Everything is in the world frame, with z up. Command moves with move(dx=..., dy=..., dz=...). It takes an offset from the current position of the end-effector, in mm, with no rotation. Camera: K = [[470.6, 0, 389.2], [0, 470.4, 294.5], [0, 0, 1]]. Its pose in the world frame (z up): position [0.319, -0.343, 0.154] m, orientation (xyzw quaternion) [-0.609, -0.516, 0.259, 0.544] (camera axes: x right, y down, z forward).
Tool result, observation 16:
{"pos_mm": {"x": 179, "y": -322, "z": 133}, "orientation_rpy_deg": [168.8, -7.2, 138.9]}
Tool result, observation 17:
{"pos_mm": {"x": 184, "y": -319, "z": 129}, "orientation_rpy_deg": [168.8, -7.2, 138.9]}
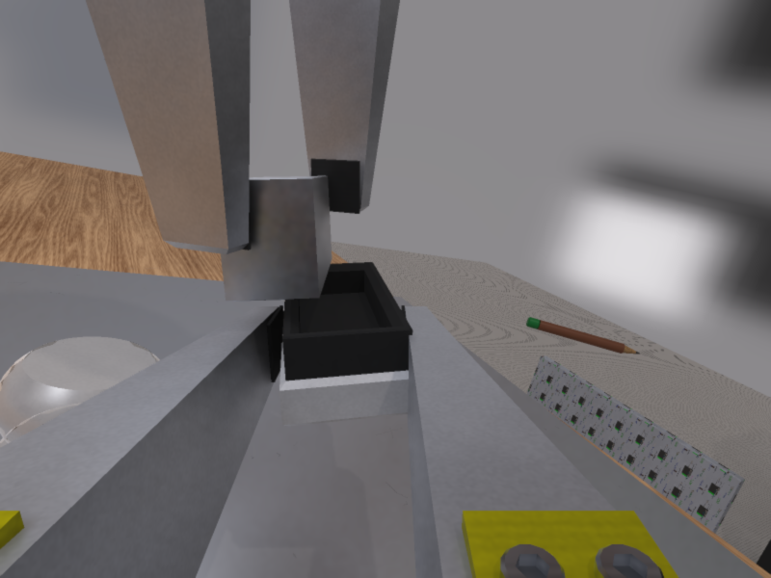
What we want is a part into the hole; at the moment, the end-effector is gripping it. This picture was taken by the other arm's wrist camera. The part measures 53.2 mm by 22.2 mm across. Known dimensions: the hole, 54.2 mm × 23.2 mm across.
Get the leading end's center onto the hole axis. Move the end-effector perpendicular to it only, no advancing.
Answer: move(dx=6, dy=13, dz=3)
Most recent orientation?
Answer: [168.8, -7.2, 138.9]
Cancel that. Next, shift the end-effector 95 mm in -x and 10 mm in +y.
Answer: move(dx=-95, dy=10, dz=0)
